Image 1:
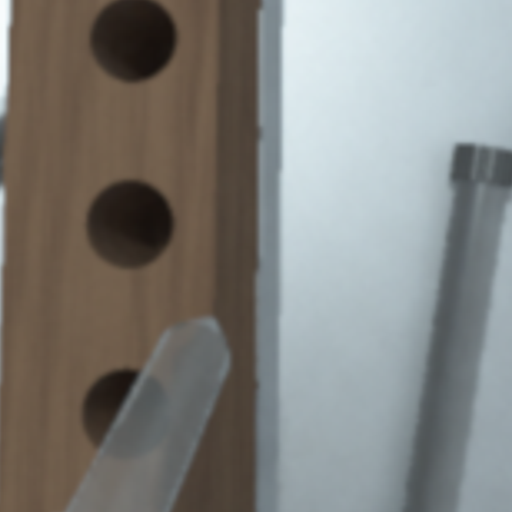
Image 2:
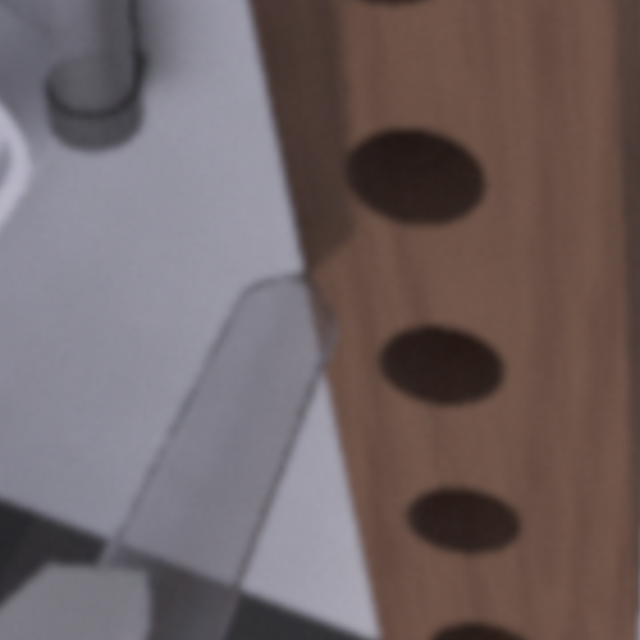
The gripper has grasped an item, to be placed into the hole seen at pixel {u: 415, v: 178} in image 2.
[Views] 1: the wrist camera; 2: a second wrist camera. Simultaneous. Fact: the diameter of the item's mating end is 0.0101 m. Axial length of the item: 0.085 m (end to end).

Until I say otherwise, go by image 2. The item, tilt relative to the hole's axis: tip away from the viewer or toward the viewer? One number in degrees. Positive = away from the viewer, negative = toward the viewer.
+22

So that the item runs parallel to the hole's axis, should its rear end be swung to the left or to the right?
Right

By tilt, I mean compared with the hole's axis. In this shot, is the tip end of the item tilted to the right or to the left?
It's tilted to the right.

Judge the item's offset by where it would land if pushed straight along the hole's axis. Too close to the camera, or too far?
Too far.

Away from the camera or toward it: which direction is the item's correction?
Toward the camera.
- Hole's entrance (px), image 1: (125, 413)
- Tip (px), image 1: (208, 324)
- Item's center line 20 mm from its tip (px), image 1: (174, 395)
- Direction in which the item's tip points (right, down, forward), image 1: [0.07, -0.31, 0.95]
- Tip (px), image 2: (302, 282)
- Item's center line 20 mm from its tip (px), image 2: (255, 387)
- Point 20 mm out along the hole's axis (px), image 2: (381, 349)
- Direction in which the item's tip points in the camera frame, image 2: [0.07, -0.31, 0.95]
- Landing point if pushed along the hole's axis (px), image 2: (305, 268)
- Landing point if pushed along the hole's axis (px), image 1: (210, 323)
